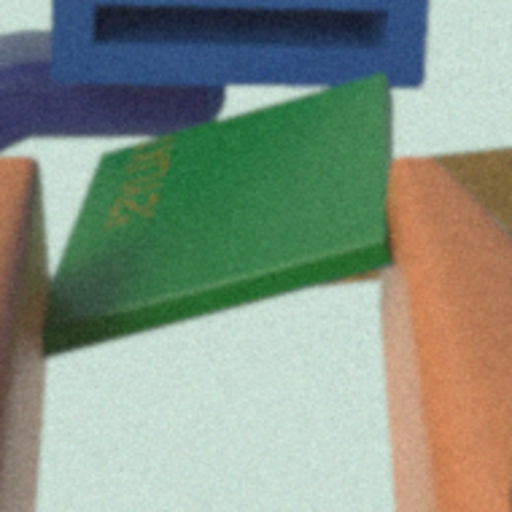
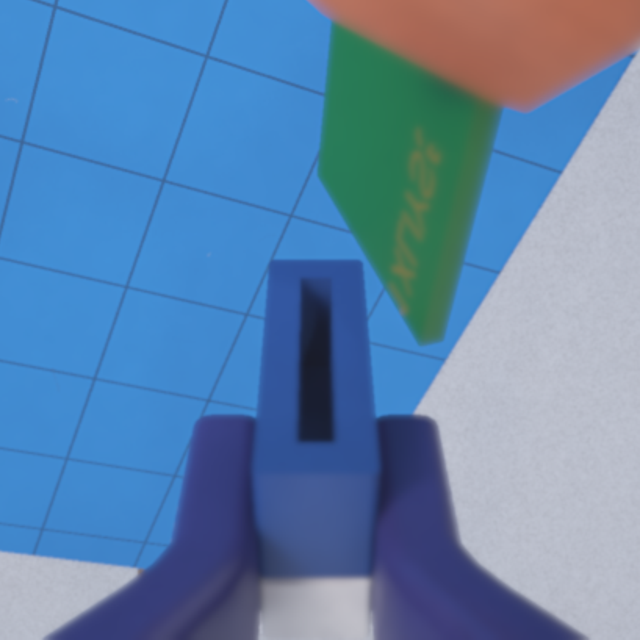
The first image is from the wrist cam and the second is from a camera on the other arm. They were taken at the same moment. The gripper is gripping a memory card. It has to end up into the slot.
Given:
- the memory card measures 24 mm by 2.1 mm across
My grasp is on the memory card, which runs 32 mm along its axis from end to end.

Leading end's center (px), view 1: (245, 124)
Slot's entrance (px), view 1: (240, 26)
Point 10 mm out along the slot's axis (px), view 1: (250, 55)
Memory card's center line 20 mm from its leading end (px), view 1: (225, 224)
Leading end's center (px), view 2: (373, 251)
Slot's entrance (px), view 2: (316, 349)
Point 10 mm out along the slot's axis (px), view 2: (316, 265)
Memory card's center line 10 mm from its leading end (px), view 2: (388, 161)
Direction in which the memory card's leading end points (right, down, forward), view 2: [-0.08, 0.74, 0.67]
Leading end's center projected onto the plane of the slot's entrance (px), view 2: (369, 351)
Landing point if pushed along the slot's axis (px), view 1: (235, 84)
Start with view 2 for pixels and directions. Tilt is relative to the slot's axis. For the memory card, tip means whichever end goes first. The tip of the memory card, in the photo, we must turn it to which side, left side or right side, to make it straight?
right
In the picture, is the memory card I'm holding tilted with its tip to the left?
Yes
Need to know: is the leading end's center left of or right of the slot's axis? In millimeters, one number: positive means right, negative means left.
5.2
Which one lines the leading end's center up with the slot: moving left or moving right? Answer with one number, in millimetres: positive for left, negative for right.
5.2
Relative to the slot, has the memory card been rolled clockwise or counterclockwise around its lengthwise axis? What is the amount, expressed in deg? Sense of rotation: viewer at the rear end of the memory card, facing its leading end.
21° counterclockwise
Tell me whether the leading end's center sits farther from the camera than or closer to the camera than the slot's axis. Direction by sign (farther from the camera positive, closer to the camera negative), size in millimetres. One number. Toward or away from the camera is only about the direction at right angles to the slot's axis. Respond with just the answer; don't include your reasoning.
-0.1
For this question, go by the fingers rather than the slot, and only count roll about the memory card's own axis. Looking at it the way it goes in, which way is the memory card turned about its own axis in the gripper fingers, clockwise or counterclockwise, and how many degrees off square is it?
19° counterclockwise
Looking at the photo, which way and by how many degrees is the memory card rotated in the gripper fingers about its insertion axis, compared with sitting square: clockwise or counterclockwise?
counterclockwise, 19°
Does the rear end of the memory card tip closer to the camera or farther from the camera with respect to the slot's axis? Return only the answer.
Closer
